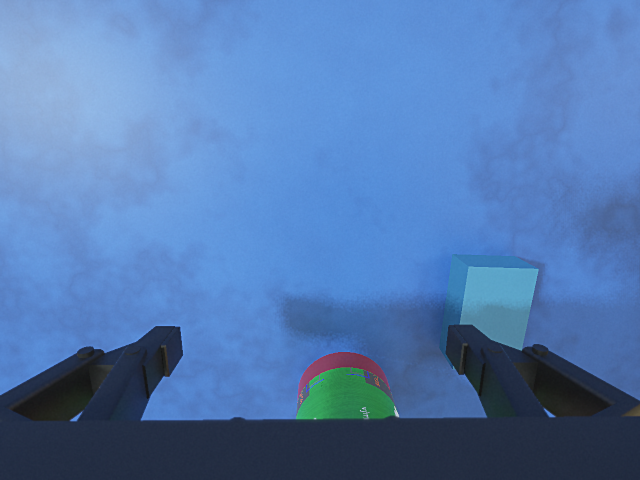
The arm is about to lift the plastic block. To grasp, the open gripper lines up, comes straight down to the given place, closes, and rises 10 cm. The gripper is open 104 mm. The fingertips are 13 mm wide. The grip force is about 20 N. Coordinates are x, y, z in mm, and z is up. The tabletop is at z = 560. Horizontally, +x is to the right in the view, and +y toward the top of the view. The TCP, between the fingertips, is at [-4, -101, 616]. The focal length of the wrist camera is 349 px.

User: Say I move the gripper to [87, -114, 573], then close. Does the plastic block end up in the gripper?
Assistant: Yes
